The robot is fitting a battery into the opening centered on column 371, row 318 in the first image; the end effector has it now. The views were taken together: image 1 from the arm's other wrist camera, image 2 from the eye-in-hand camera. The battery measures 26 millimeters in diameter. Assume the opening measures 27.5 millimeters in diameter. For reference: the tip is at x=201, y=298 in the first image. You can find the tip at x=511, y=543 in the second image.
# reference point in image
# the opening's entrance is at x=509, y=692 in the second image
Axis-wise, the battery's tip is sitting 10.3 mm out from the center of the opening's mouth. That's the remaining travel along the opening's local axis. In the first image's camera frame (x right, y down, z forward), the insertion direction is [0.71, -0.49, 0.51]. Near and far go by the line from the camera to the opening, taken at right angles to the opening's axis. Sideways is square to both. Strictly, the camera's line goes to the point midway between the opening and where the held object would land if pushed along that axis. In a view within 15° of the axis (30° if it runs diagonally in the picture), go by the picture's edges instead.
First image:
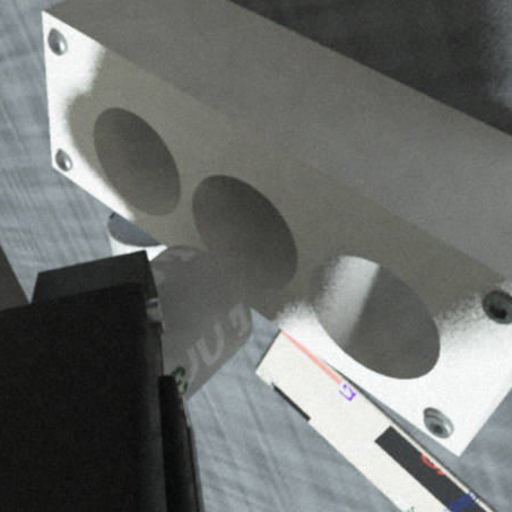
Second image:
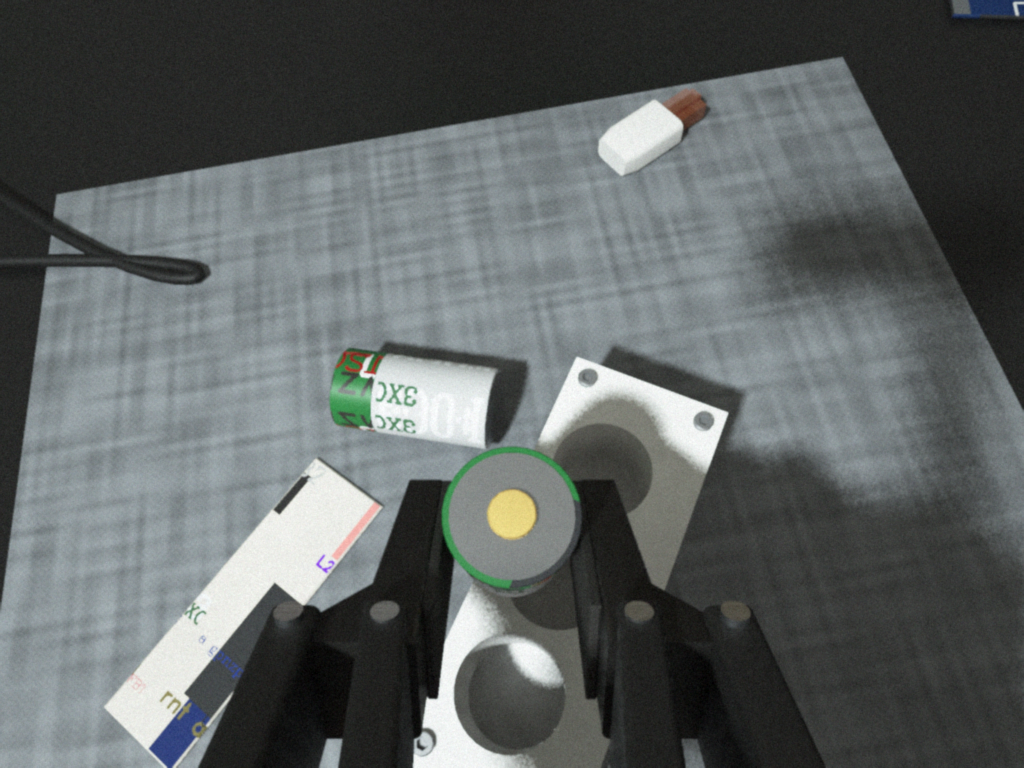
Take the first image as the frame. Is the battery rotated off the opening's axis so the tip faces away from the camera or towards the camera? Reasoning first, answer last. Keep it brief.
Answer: Tip at x=201, y=298
10 mm back along its center line: x=172, y=323
If it were straight, that would be at x=169, y=325
The difference has a component of 2.9 px towards the camera
At about 2.36 px/mm, that's 2.9 / 2.36 = 1.2 mm
Its rear end leans asin(1.2 / 10) = 7° that way, so its tip points away from the camera
Final answer: Away

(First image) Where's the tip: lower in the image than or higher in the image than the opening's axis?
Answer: Higher

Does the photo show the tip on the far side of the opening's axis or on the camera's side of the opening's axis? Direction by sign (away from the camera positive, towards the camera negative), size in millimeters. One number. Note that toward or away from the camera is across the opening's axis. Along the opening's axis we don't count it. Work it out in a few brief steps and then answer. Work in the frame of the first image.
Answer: Tip at x=201, y=298, opening at x=371, y=318
Gap along the axis ≈ 10.3 mm
Pushed straight in, it lands at x=232, y=272
Its miss has a component of 68.5 px away from the camera
Scale that way ≈ 2.94 px/mm
Offset = 68.5 / 2.94 = 23.3 mm
Final answer: +23.3
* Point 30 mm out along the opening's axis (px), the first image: x=272, y=419
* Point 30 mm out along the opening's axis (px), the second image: x=498, y=688
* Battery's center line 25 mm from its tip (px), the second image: x=511, y=531
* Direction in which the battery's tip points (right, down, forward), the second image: [0.00, 0.32, 0.95]
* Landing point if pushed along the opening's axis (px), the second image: x=514, y=551
